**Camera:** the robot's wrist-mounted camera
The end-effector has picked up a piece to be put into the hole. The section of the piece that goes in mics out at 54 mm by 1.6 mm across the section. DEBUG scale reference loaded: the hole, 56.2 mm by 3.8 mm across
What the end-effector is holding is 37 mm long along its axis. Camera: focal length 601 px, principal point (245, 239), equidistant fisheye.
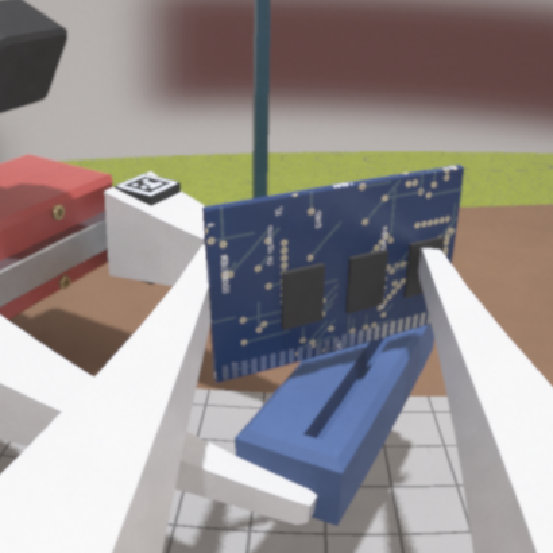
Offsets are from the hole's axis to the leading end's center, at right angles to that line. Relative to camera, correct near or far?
Far
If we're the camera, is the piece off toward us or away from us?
toward us
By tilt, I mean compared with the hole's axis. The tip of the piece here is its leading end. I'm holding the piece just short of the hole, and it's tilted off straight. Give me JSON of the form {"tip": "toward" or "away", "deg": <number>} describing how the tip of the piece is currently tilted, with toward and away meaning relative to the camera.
{"tip": "away", "deg": 4.8}
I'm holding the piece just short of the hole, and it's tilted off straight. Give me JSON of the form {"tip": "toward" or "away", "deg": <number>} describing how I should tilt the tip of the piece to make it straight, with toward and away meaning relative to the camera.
{"tip": "toward", "deg": 4.8}
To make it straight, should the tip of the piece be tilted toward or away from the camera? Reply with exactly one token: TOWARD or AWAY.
TOWARD
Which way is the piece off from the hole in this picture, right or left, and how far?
Left, 6.3 mm
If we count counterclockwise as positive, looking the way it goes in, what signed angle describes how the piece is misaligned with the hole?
-40.1°
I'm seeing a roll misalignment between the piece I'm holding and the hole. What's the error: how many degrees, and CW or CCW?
40.1° CW
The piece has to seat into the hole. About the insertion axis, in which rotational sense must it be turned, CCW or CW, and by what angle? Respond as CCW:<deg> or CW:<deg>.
CCW:40.1
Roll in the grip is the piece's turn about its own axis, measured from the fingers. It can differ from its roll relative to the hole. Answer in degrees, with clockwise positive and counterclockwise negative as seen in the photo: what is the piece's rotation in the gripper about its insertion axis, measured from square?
-25.7°
